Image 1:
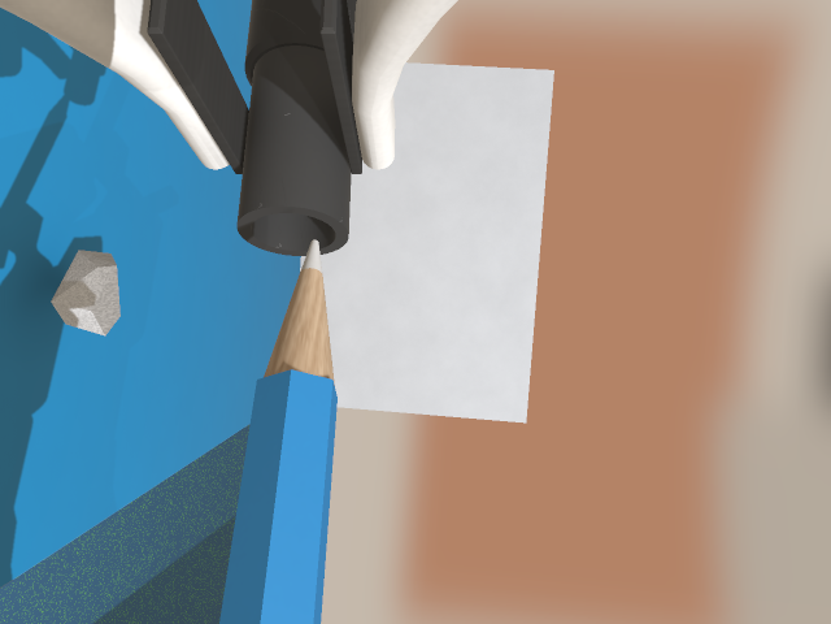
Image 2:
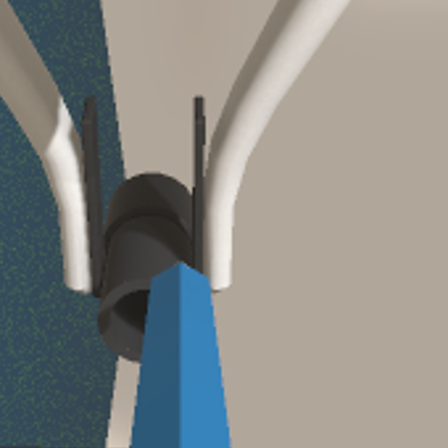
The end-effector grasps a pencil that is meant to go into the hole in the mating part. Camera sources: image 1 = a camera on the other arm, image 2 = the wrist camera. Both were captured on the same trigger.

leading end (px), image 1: [315, 242]
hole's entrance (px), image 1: [293, 233]
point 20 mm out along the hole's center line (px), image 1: [284, 357]
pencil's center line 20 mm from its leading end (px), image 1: [299, 384]
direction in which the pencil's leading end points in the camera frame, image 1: [0.00, -0.84, 0.54]
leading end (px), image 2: [180, 264]
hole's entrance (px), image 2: [145, 322]
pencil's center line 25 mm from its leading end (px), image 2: [180, 302]
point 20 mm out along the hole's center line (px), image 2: [141, 381]
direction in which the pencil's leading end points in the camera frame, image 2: [0.00, -0.35, 0.94]
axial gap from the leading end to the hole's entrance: 9.0 mm
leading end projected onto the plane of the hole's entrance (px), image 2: [180, 241]
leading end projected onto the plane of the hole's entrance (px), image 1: [318, 180]

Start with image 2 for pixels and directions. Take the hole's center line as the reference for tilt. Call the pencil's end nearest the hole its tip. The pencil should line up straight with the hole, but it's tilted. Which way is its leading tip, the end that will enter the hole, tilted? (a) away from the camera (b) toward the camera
a

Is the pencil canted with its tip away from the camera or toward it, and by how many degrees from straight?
Tip away from the camera, 13°

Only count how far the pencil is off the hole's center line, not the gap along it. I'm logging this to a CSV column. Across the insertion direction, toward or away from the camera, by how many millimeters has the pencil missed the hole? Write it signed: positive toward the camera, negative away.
15.8

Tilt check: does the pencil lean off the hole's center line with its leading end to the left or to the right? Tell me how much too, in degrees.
right, 1 degree

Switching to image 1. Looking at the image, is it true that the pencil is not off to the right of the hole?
No

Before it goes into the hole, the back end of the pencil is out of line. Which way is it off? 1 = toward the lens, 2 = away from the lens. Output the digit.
1

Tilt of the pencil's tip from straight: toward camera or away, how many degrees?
Away, 13°
